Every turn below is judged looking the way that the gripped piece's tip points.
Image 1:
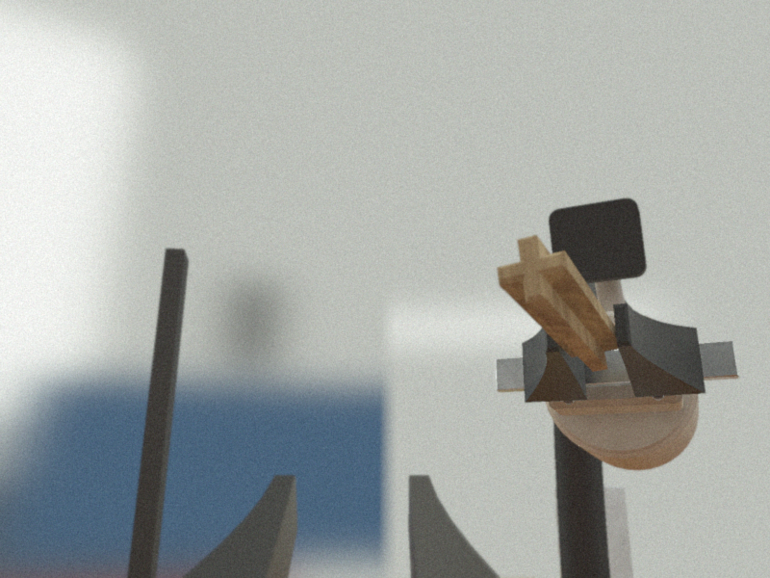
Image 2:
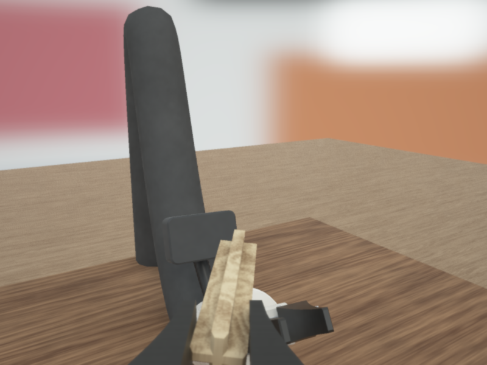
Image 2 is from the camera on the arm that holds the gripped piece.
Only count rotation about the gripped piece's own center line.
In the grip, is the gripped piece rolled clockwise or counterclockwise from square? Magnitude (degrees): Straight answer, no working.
Clockwise, 5°
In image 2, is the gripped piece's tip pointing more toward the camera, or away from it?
Away
